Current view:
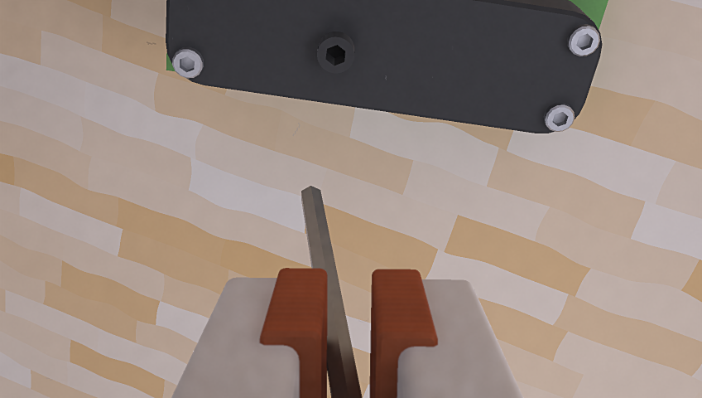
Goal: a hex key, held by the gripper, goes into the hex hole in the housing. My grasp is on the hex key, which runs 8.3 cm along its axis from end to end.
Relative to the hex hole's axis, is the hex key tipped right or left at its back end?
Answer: Right

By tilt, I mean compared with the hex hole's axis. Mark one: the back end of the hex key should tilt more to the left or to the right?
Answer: left

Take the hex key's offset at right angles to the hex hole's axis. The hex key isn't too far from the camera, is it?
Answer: Yes, it is.

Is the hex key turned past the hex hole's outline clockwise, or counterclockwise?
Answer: counterclockwise

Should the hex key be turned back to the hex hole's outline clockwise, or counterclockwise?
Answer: clockwise

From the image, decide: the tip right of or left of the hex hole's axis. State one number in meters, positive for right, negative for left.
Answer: -0.002

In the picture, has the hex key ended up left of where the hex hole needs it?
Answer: Yes

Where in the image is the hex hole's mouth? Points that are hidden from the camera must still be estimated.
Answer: (335, 55)

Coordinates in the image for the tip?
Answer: (310, 194)

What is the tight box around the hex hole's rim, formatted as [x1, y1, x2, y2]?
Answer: [325, 45, 345, 65]

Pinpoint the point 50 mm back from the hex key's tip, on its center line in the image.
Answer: (343, 378)

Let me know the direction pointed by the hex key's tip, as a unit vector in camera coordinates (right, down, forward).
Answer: [-0.14, -0.50, 0.85]

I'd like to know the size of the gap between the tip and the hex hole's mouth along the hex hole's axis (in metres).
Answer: 0.029 m

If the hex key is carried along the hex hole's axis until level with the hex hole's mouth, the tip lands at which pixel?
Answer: (318, 133)

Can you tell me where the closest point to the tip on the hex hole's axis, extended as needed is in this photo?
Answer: (331, 105)
